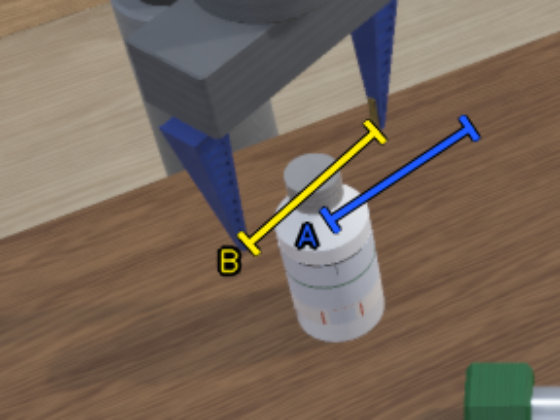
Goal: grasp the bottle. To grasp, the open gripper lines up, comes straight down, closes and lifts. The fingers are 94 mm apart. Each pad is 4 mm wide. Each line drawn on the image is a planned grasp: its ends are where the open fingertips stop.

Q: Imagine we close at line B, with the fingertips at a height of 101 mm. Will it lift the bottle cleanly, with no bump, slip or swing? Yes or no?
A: Yes
